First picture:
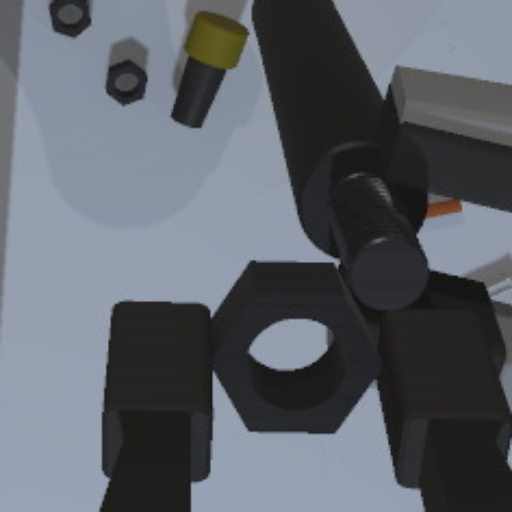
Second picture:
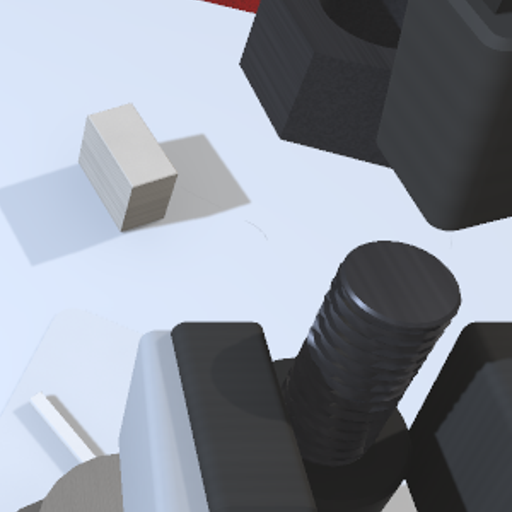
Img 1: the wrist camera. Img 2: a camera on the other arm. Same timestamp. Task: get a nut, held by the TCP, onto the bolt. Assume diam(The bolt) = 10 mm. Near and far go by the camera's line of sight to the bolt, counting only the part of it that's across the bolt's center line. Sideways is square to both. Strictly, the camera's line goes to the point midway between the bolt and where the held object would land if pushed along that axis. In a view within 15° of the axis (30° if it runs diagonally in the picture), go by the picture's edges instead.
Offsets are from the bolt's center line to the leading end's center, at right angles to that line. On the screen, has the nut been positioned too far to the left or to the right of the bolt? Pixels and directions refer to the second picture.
It has been positioned too far to the left.
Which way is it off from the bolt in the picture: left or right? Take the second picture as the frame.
Left
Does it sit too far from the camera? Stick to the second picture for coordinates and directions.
Yes.
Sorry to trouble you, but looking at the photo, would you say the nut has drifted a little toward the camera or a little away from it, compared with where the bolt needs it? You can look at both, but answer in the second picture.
away
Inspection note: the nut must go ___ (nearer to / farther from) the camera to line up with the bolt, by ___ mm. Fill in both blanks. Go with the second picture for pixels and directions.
Nearer to, 8 mm
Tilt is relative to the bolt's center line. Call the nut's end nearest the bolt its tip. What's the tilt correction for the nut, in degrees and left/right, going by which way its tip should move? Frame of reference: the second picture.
1.6° right
